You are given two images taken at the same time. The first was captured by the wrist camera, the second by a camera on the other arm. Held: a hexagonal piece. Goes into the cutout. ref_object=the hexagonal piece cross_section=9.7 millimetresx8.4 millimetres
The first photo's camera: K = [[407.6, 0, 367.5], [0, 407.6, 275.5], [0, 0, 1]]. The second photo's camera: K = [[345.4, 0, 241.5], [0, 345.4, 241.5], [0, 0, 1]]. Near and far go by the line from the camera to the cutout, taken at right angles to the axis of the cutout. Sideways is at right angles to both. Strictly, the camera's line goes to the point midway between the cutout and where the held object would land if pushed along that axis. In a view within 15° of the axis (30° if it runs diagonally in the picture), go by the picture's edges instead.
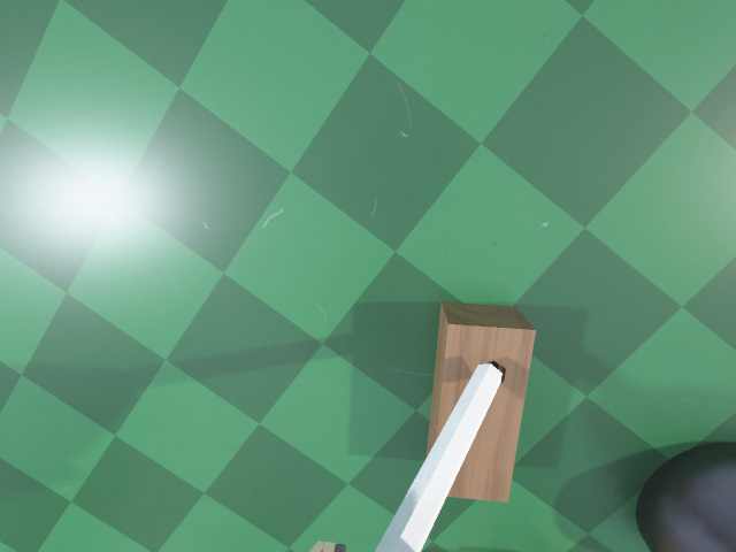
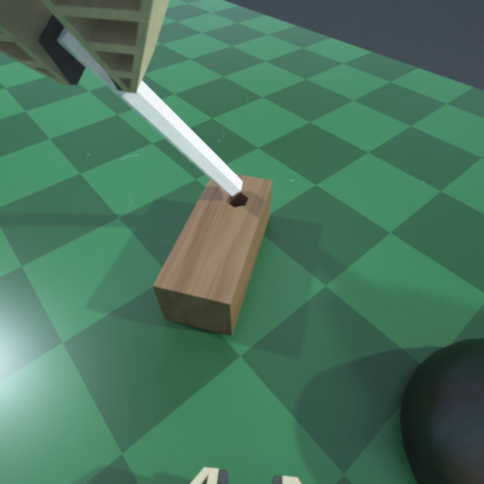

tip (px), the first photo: [489, 373]
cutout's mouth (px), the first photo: [491, 374]
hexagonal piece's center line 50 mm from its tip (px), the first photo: [426, 495]
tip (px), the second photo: [234, 187]
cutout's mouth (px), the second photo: [237, 199]
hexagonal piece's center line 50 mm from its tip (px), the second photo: [157, 114]
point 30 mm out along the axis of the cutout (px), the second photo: [236, 143]
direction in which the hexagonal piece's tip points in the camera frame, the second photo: [0.54, 0.41, 0.74]
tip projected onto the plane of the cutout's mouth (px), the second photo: [234, 195]
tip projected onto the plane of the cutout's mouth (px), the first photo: [486, 367]

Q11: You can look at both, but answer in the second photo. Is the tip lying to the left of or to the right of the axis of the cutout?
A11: left

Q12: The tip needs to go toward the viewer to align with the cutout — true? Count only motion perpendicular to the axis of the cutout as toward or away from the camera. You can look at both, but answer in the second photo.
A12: yes

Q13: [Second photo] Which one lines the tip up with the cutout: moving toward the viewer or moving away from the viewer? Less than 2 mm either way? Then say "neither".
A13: toward

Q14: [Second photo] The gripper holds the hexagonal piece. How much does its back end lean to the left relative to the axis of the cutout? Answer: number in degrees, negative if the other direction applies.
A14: +33

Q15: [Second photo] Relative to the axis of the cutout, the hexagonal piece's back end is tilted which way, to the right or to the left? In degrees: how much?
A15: left, 33 deg

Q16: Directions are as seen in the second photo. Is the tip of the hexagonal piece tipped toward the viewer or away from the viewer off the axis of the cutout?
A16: away

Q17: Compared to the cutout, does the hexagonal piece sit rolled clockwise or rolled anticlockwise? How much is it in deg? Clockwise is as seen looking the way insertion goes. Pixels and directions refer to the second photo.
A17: 0 deg
